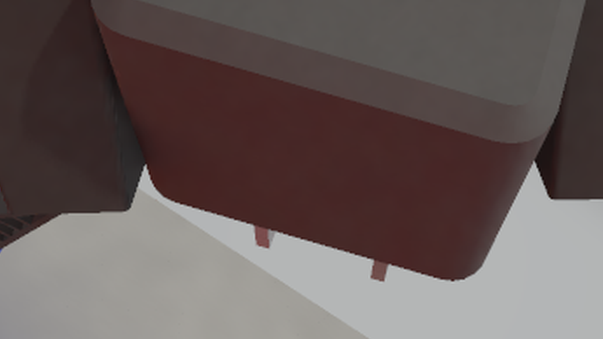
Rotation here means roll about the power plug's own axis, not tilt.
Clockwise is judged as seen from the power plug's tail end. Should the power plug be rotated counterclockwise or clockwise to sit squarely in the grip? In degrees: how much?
18° counterclockwise
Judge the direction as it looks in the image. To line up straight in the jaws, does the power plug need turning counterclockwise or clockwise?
Counterclockwise
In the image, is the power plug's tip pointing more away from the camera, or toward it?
Away
